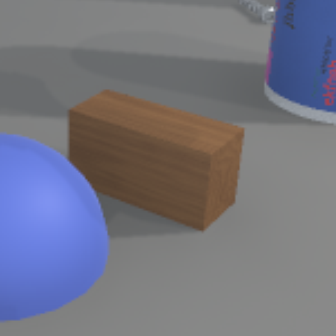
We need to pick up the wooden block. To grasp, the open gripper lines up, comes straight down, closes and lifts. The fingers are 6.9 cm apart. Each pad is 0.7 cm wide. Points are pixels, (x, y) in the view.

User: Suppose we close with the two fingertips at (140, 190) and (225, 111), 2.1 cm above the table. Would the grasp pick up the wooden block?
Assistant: Yes.
